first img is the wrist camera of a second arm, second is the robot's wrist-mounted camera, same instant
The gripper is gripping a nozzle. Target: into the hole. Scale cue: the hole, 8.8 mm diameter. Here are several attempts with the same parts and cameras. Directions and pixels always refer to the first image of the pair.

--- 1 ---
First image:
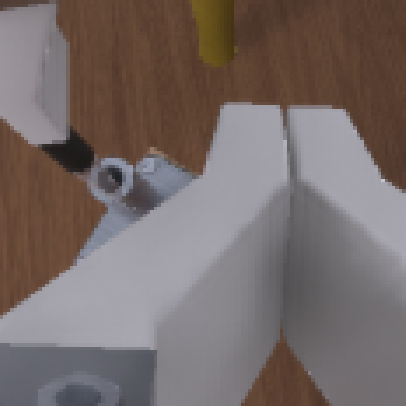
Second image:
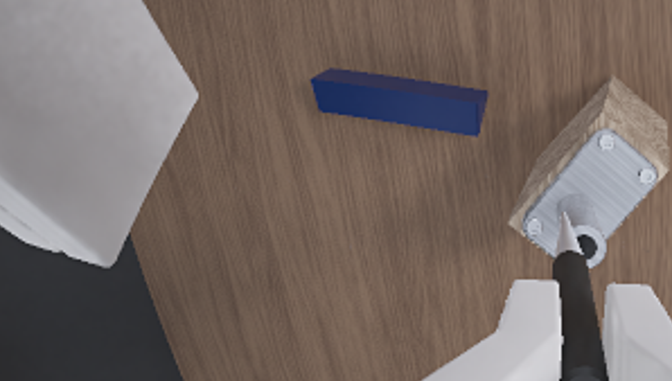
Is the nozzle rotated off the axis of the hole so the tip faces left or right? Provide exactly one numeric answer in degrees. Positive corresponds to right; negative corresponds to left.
0
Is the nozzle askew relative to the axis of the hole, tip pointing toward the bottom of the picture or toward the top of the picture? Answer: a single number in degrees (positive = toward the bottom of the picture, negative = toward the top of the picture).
2
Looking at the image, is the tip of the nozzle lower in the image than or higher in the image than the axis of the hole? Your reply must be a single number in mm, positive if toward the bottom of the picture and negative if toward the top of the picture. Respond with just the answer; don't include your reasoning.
10.5
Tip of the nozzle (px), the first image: [133, 209]
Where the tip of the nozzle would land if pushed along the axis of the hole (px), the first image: [134, 210]

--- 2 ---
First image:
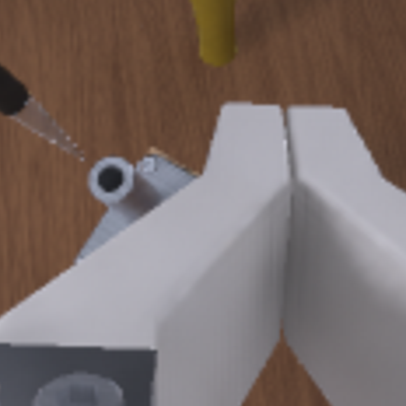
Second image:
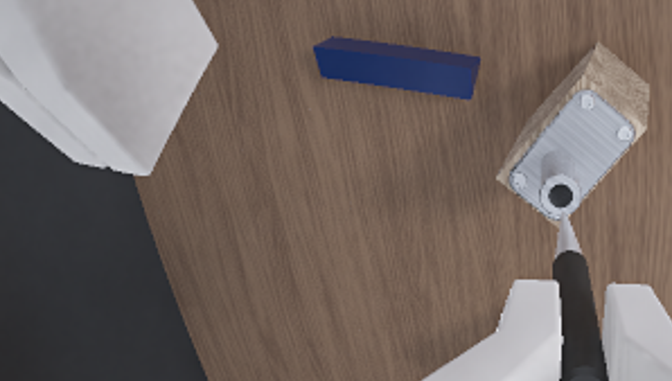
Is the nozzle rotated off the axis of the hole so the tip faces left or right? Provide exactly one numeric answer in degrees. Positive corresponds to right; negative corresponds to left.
0
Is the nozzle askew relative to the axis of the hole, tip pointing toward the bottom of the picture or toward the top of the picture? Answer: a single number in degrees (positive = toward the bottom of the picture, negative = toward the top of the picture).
0
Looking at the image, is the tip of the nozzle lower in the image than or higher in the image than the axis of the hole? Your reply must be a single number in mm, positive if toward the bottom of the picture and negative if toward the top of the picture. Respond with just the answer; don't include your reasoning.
0.2
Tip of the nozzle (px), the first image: [83, 157]
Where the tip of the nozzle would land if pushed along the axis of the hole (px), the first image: [109, 179]

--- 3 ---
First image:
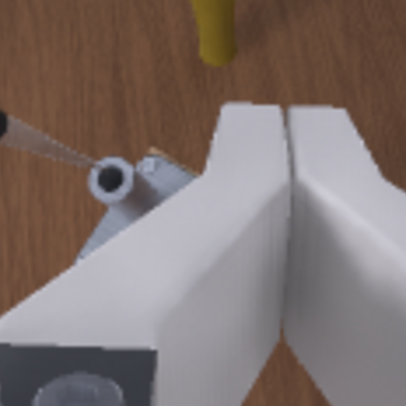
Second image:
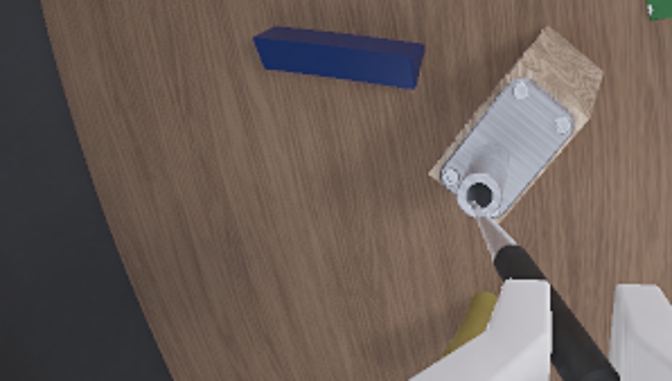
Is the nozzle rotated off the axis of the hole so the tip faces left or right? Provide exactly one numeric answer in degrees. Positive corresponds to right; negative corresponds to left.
16
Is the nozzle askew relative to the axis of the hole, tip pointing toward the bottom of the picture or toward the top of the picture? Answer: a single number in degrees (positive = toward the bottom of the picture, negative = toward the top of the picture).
-1
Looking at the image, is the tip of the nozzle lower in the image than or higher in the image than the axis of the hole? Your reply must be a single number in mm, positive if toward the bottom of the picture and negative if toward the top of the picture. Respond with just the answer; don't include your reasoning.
-0.2
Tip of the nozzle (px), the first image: [106, 170]
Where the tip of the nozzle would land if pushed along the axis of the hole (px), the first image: [115, 177]
